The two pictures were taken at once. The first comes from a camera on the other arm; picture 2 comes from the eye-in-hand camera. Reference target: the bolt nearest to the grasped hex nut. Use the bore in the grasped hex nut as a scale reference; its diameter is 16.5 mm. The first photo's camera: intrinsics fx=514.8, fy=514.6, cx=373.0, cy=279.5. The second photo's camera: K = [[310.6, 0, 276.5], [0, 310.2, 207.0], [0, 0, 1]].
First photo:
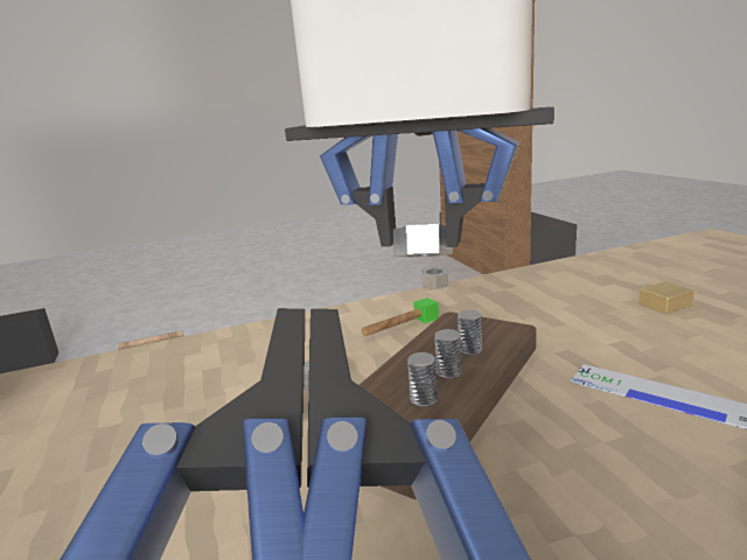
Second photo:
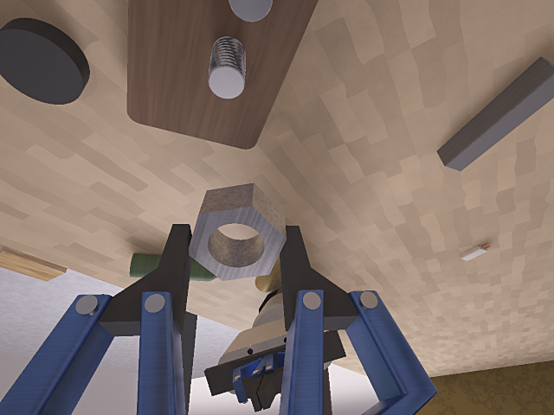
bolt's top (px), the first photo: (421, 358)
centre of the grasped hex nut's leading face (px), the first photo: (422, 255)
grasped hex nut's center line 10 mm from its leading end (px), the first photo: (422, 235)
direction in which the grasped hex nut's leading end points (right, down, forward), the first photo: [0.04, 1.00, -0.02]
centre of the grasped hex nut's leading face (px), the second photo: (239, 220)
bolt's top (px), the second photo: (226, 83)
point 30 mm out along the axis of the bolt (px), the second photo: (223, 128)
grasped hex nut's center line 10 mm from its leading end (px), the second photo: (237, 238)
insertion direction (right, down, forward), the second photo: [-0.06, -0.79, 0.60]
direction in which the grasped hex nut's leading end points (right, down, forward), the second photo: [-0.03, -0.53, 0.84]
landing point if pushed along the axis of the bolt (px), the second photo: (241, 104)
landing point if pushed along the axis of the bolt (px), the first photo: (429, 367)
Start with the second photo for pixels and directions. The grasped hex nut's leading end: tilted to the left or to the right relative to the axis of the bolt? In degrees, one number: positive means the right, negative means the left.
5
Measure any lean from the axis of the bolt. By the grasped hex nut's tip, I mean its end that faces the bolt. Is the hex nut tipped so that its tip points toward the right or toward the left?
Its tip points toward the right.
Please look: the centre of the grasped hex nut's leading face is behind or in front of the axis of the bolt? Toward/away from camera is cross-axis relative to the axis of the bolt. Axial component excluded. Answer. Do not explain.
behind
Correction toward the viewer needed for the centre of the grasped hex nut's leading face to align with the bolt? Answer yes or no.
yes
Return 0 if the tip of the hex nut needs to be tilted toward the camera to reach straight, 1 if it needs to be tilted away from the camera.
0
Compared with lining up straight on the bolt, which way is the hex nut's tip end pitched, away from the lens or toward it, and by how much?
Away from the lens, 20°
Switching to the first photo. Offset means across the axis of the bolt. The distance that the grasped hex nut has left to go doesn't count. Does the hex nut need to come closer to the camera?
No.
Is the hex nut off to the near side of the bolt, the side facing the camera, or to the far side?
near
